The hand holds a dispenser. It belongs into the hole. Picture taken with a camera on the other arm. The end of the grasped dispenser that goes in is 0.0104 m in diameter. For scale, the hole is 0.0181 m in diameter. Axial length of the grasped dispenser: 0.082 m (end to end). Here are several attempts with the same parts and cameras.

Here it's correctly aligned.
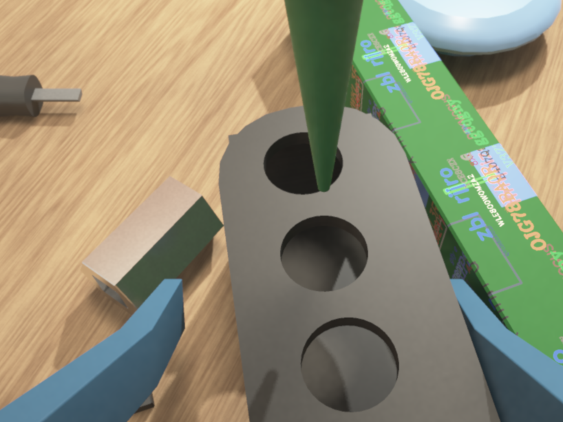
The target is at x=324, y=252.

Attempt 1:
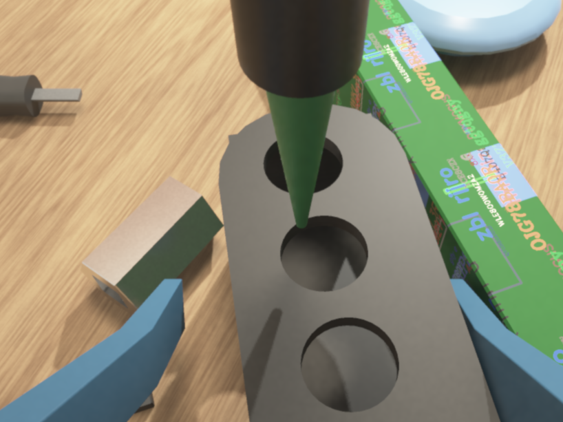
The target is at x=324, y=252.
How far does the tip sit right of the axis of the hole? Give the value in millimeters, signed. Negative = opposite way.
-4

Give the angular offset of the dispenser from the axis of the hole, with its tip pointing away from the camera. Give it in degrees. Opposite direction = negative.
+4
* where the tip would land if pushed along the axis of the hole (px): x=303, y=254
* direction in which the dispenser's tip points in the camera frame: [-0.01, 0.47, 0.88]
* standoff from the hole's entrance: 12 mm

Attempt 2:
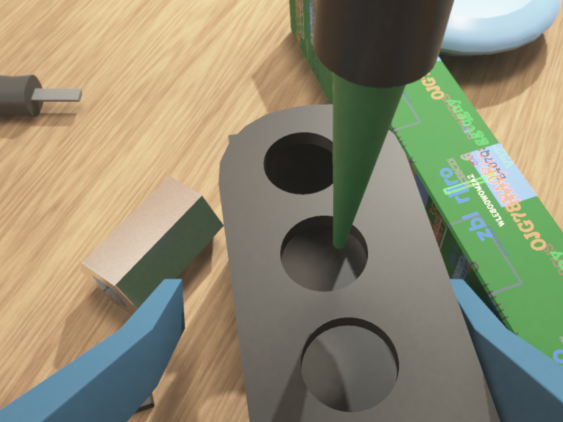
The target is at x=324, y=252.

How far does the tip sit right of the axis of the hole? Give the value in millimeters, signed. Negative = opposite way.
+3

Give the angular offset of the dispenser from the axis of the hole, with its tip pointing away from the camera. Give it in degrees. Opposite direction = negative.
-3
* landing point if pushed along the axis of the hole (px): x=337, y=274
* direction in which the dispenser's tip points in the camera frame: [-0.07, 0.57, 0.82]
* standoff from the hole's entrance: 12 mm

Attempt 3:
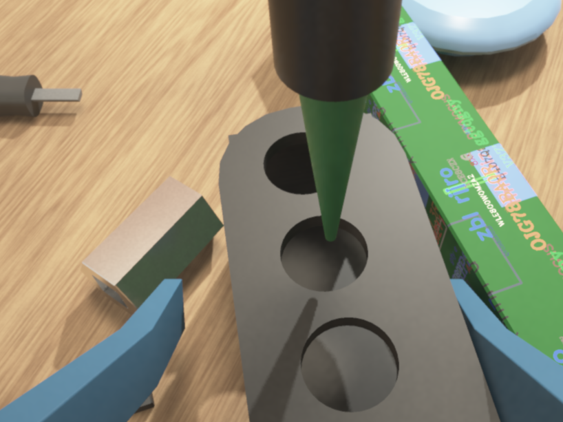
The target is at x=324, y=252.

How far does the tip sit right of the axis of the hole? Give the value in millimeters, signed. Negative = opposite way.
+1

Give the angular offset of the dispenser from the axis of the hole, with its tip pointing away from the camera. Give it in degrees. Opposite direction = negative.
0
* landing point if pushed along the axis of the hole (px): x=330, y=259
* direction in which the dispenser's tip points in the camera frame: [0.02, 0.53, 0.85]
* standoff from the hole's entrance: 9 mm

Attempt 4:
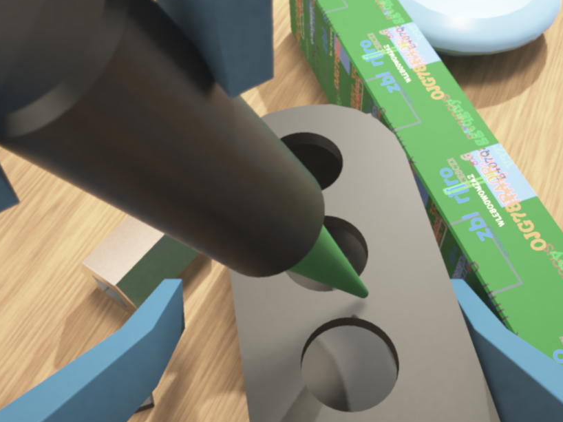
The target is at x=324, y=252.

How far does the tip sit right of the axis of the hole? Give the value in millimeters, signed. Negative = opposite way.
+8

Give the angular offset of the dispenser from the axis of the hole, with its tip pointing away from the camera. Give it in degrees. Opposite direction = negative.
+14
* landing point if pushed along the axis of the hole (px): x=362, y=300
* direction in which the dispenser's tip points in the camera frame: [0.35, 0.31, 0.88]
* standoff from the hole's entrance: 3 mm
